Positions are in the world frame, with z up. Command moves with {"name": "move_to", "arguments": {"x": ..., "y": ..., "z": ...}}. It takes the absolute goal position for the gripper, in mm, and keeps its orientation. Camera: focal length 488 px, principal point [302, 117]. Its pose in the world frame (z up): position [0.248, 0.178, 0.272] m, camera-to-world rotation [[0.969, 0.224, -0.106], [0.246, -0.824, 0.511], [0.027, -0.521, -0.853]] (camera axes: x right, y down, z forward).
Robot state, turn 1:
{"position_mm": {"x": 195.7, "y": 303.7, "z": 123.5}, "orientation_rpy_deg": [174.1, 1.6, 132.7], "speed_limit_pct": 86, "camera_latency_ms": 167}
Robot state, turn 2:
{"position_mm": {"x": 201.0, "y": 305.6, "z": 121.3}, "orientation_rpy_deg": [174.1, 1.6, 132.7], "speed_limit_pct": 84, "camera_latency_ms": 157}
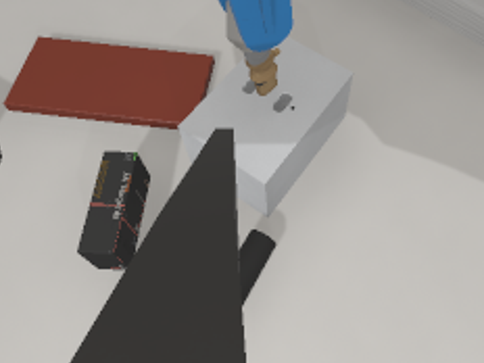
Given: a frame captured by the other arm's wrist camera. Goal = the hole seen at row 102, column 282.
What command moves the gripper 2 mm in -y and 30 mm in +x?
{"name": "move_to", "arguments": {"x": 231.0, "y": 303.6, "z": 121.3}}
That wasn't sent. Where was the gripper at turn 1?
{"x": 195.7, "y": 303.7, "z": 123.5}
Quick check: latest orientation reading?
[174.1, 1.6, 132.7]
